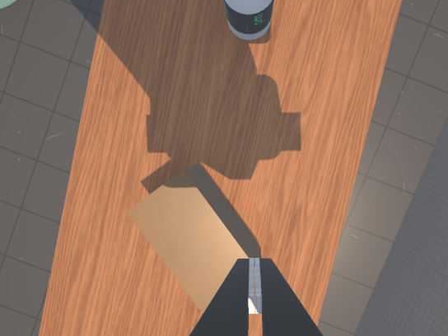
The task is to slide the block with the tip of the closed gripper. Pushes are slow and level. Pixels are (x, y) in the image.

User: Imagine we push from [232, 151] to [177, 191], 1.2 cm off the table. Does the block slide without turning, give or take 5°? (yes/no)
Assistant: no
